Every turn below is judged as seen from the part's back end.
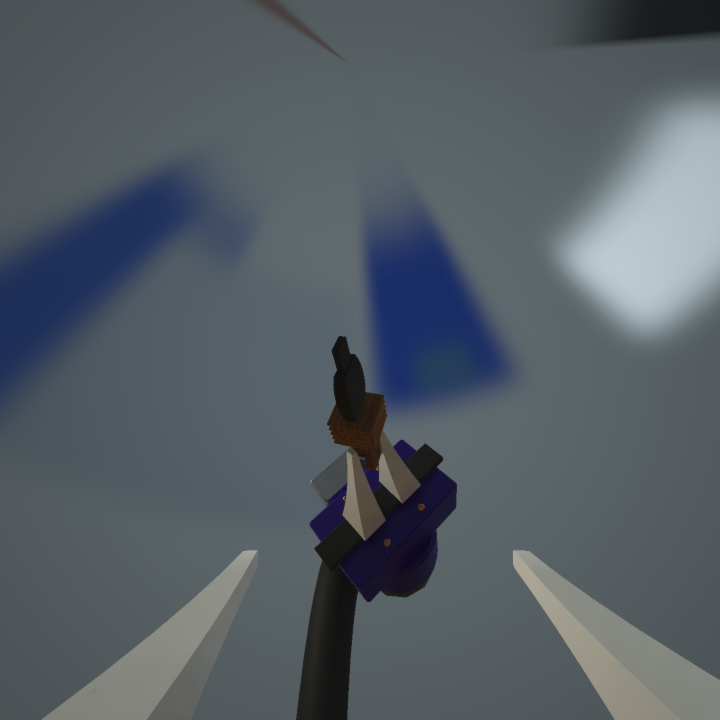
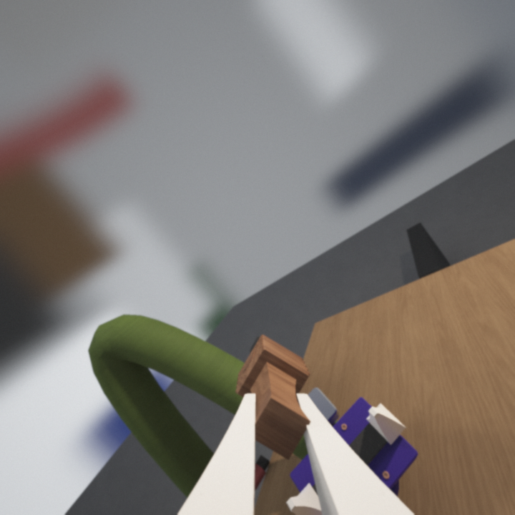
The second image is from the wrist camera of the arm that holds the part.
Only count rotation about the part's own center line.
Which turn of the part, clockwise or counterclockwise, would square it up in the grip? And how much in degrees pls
Counterclockwise, 31°
